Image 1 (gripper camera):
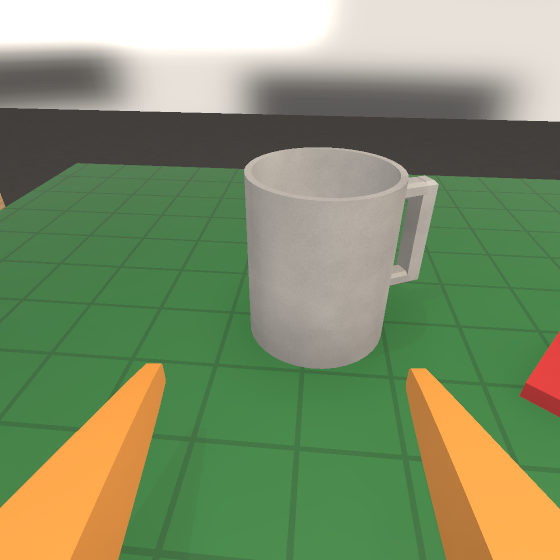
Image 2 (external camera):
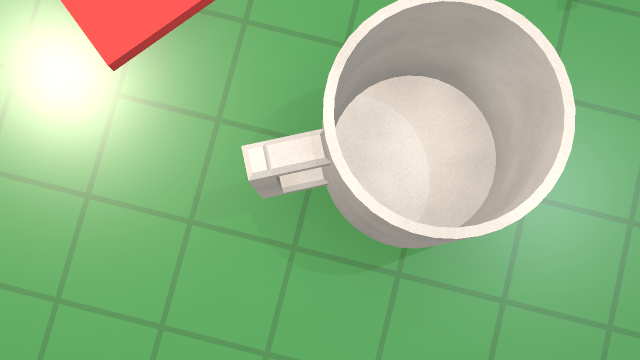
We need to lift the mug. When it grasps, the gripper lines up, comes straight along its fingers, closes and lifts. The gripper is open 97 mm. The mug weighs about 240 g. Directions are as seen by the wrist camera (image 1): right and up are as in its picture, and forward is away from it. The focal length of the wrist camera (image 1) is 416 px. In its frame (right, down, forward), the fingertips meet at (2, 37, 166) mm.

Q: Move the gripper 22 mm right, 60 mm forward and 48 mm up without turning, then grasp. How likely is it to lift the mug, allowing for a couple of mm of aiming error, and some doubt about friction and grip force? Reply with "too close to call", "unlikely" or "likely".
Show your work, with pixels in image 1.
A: Open fingertips: (235, 260) and (413, 262)
Their height above the table: 48 mm
Way in: clear.
The fingers overlap it by 32 mm from their tips.
Width at the pads: 77 mm
Once gripped, the pads press on it about 10° from head-on.
Weight: about 240 g
Center of mass: (328, 263)
The pads can hold that.
Answer: likely
